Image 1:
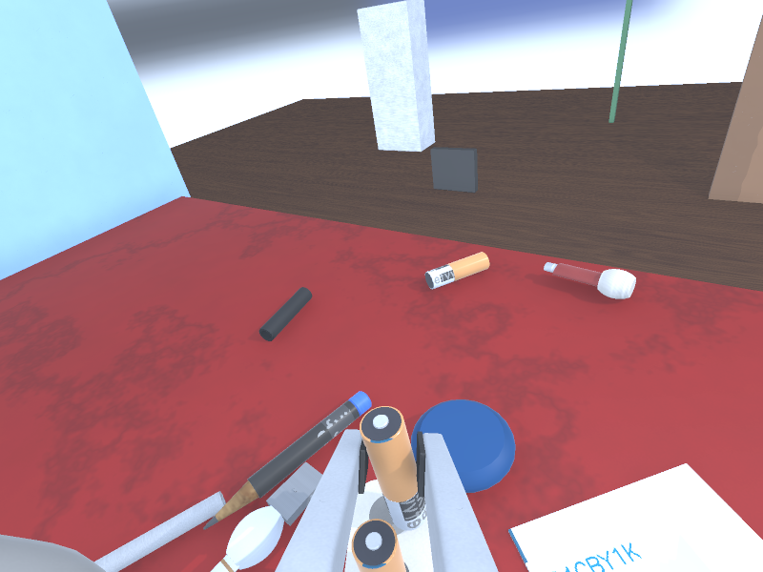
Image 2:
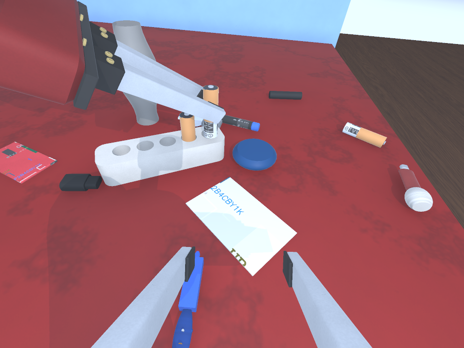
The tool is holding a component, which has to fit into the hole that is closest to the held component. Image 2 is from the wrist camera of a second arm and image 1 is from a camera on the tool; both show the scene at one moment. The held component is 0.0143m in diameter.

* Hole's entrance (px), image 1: (390, 514)
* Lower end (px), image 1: (409, 511)
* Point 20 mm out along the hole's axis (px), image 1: (382, 485)
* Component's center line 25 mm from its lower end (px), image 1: (396, 471)
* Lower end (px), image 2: (210, 135)
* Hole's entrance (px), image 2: (208, 133)
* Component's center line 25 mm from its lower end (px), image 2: (210, 112)
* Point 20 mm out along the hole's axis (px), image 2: (208, 116)
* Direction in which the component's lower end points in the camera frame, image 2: [-0.06, 0.77, 0.63]
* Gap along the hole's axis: 3 mm
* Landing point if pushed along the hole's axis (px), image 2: (210, 137)
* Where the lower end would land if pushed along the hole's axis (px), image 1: (410, 515)
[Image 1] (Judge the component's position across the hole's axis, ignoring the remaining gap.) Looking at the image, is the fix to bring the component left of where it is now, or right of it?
The fix is to bring it left.
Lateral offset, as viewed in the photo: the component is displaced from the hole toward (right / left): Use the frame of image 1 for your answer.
Right
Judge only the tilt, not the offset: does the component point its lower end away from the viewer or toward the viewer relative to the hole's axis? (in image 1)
Toward
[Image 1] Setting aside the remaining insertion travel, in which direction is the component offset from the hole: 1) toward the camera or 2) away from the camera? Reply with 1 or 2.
1
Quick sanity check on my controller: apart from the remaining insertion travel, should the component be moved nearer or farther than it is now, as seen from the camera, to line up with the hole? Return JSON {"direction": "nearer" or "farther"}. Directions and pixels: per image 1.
{"direction": "farther"}
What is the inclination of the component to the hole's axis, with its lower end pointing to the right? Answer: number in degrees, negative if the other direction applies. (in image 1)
3
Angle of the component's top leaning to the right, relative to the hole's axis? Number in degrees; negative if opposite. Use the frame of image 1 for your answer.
-3
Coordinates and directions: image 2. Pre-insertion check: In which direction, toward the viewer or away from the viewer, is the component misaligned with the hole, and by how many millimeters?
Toward the viewer, 8 mm
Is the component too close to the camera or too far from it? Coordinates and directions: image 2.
Too close
